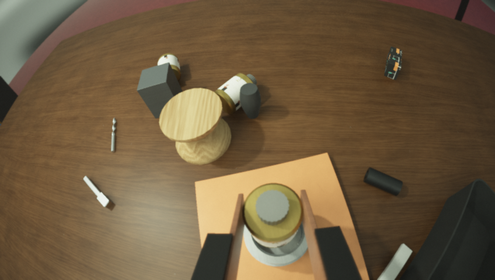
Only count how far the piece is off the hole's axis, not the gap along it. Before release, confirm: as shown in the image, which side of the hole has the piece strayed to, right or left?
Left

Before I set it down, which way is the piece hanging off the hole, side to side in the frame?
Left

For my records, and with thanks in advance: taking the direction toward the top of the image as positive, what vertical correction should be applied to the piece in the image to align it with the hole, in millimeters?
-3.4 mm
